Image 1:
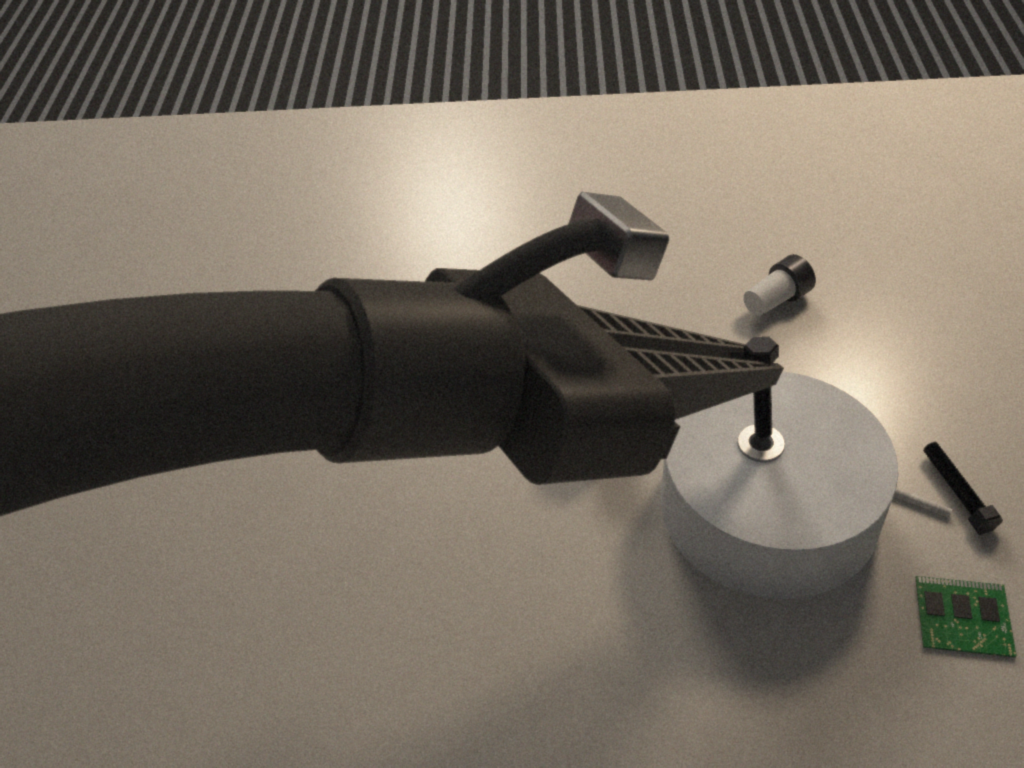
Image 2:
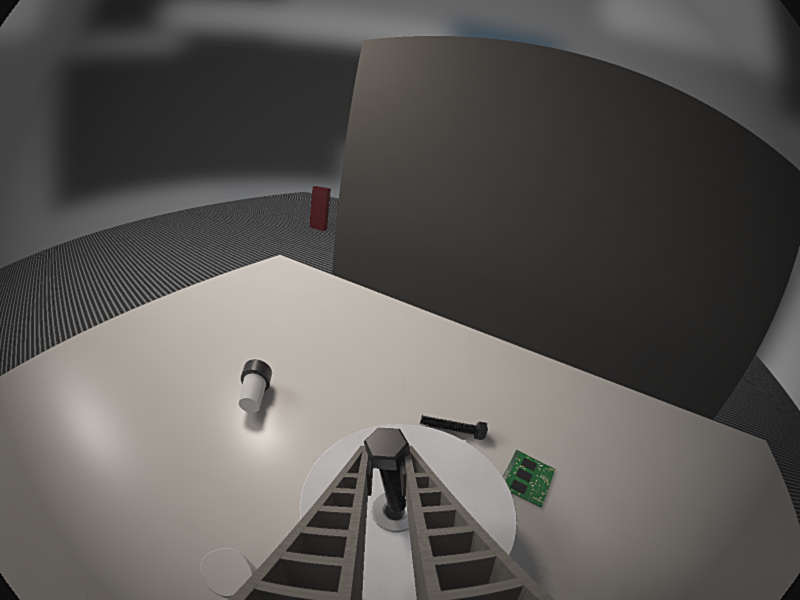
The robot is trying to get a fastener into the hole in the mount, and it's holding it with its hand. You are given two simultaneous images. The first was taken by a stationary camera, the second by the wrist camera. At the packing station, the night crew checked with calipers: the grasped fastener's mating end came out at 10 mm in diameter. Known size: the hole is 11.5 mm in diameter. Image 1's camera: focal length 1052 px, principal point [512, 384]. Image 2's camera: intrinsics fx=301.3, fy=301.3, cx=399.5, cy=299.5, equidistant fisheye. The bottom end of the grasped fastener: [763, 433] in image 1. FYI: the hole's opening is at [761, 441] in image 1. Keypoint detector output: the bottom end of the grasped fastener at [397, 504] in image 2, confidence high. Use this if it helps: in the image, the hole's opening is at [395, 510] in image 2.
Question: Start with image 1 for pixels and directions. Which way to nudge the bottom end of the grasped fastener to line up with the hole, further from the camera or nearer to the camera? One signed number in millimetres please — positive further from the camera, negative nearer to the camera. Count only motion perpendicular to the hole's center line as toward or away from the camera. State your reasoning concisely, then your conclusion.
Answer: Image 1: tip at [763, 433], hole at [761, 441]
Image 2: tip at [397, 504], hole at [395, 510]
Let g be the gap along the axis, d the offset away from image 1's camera, and s the offset to the right in image 1
s ≈ 0.3 mm
In image 1 it looks 4.8 mm out along the axis: 0.64 g + 0.77 d = 4.8
In image 2 it looks -0.2 mm across the axis (right is positive): -0.9 d + 0.44 s = -0.2
Solving: g = 7.1 mm, d = 0.4 mm
Answer: -0.4

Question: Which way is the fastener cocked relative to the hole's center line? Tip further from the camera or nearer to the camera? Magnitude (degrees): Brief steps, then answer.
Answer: If it were straight, the fastener would be seen about 40° from end-on
It's seen about 50° from end-on
Its upper end leans 50 - 40 = 10° further from the camera, so its tip points nearer to the camera
Answer: Nearer, 10°

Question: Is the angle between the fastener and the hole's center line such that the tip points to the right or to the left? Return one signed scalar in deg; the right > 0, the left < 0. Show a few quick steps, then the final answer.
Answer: Tip at [763, 433]
50 mm back along its center line: [761, 361]
If it were straight, that would be at [774, 372]
The difference has a component of 15.2 px to the left
At about 1.96 px/mm, that's 15.2 / 1.96 = 7.8 mm
Its upper end leans asin(7.8 / 50) = 9° that way, so its tip points to the right
Answer: 9
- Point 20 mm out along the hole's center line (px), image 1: [765, 418]
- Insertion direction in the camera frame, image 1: [0.06, 0.67, 0.74]
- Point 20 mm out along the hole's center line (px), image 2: [401, 495]
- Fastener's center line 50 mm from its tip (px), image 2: [388, 456]
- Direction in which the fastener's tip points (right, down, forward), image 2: [0.06, 0.89, 0.45]
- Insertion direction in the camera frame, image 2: [-0.16, 0.88, 0.45]
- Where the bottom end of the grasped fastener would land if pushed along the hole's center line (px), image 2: [395, 509]
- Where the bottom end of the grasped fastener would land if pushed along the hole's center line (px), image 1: [761, 441]
